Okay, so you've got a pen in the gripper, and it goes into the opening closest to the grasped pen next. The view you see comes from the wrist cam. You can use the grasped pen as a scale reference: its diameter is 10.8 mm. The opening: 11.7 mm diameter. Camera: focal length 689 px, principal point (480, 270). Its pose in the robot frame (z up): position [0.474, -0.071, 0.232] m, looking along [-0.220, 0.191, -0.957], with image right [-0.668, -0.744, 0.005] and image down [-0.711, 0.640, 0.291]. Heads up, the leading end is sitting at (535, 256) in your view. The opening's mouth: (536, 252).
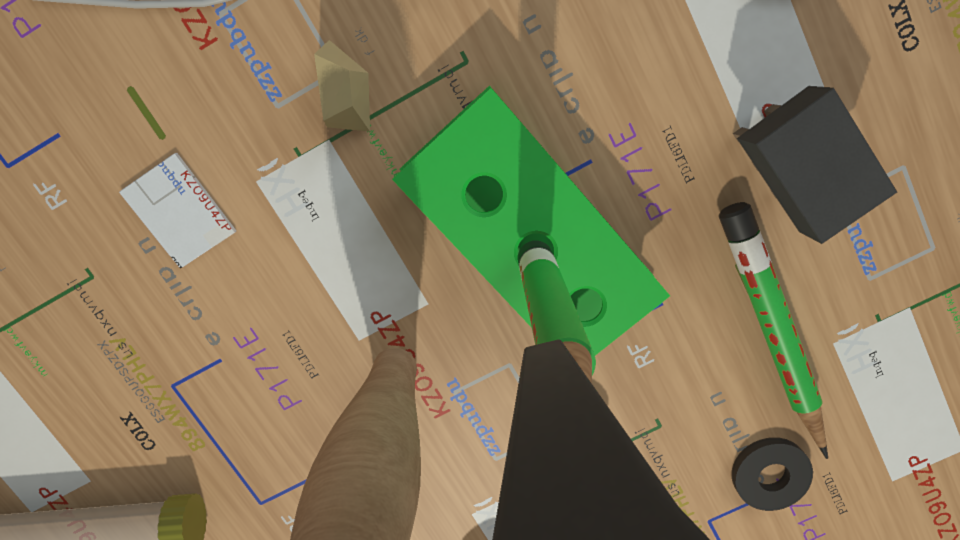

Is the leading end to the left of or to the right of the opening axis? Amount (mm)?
Left, 0.7 mm

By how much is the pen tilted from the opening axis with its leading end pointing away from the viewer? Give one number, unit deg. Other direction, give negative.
1

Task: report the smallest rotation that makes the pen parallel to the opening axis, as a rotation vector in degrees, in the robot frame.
[-1, -1, 0]

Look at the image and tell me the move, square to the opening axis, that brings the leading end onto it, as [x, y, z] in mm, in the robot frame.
[-0.9, -0.4, 0.0]

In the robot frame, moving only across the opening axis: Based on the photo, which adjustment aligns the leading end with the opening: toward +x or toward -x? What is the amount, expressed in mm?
-x, 0.9 mm
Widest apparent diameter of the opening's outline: 37 px
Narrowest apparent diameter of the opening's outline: 35 px
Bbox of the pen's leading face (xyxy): [520, 242, 549, 270]
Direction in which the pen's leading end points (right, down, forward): [0.00, -0.27, 0.96]
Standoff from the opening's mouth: 6.7 mm
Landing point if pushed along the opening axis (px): (533, 251)
